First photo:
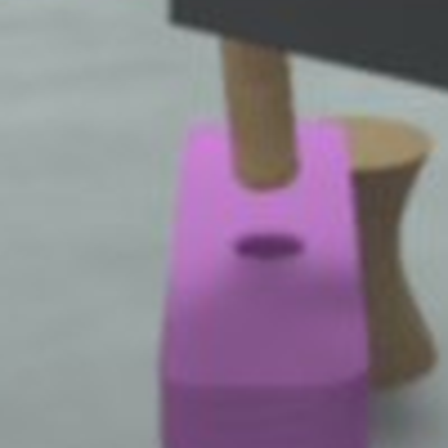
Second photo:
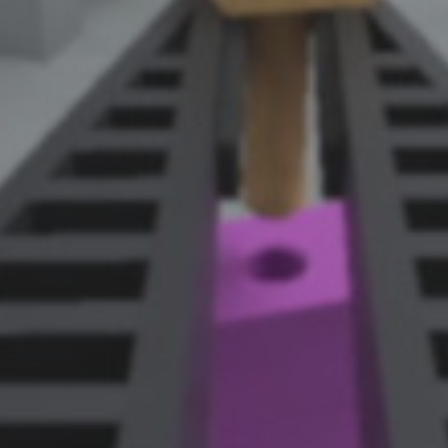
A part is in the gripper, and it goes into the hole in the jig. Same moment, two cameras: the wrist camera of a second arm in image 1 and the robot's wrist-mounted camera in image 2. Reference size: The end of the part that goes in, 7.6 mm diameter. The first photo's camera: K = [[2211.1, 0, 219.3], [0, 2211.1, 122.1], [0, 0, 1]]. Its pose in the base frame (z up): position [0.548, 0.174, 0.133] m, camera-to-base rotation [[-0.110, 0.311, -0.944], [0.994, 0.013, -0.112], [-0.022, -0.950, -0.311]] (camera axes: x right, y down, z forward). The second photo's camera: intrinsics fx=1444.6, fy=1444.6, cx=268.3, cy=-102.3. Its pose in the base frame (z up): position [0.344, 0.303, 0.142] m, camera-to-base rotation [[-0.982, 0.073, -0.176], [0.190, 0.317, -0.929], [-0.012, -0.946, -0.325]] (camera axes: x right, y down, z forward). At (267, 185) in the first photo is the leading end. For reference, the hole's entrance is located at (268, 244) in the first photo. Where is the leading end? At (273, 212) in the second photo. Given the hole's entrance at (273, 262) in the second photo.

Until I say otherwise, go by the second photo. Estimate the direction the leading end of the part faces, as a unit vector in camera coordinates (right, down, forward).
[-0.03, 0.97, 0.24]
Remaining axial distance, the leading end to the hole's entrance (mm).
7.1 mm
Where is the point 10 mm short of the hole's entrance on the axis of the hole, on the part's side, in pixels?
(272, 191)
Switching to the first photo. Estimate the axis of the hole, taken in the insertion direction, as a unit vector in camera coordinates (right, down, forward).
[0.02, 0.95, 0.31]
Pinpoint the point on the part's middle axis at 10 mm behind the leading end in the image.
(259, 99)
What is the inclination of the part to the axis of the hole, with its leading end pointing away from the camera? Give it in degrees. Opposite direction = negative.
-4
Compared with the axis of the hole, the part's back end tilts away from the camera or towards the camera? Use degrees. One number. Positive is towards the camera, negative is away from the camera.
-4
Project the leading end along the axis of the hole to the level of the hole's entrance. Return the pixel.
(268, 244)
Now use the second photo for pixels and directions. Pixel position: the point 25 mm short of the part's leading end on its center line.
(279, 16)
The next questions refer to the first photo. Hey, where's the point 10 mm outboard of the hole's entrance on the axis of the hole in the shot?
(267, 160)
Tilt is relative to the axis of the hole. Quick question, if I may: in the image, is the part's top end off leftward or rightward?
It is off 5° leftward.
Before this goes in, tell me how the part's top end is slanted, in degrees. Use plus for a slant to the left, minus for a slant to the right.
+5°
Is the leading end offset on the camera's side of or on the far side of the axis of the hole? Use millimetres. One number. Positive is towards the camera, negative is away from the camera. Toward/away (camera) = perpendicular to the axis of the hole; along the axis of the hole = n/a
0.0
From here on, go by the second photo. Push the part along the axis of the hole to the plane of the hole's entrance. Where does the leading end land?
(273, 262)
